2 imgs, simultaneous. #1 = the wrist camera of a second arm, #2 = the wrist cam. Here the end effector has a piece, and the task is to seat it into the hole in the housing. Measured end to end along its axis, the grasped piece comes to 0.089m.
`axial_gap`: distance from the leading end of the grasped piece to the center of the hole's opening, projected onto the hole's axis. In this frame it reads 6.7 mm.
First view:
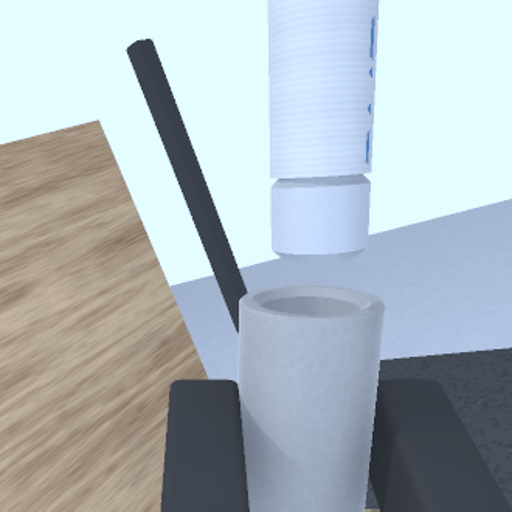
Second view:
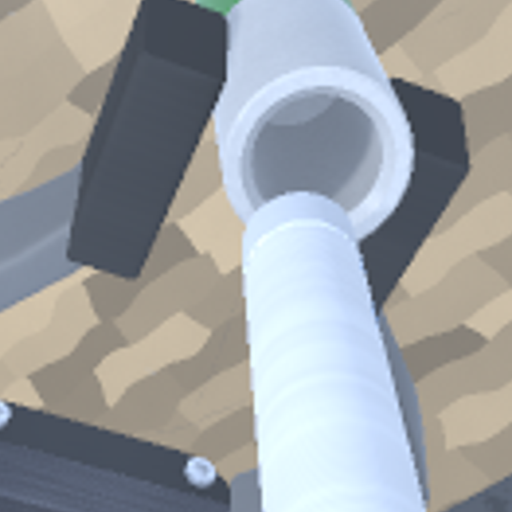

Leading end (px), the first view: (318, 255)
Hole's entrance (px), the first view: (310, 299)
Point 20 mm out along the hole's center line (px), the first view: (319, 133)
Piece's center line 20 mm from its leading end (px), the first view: (321, 62)
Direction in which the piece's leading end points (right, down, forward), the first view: [0.06, 0.93, 0.35]
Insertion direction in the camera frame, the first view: [0.02, 0.93, 0.36]
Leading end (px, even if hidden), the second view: (297, 243)
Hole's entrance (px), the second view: (318, 164)
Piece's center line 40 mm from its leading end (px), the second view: (333, 458)
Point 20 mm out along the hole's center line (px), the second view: (344, 249)
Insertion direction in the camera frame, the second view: [-0.02, -0.60, 0.80]
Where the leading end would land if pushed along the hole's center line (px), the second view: (291, 215)
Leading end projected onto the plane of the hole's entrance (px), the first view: (315, 310)

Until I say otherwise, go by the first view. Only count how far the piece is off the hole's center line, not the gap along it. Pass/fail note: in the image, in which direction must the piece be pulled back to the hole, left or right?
Left

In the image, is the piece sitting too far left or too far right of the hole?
Right

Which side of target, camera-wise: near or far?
Near.

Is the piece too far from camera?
No

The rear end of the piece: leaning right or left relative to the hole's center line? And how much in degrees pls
Left, 2°

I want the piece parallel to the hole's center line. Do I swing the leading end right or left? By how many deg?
Left, 2°

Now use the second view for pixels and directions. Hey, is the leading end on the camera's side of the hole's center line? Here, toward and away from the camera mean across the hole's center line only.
No

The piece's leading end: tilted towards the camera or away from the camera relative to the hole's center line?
Away

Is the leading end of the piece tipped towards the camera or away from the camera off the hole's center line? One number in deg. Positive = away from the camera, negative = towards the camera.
2
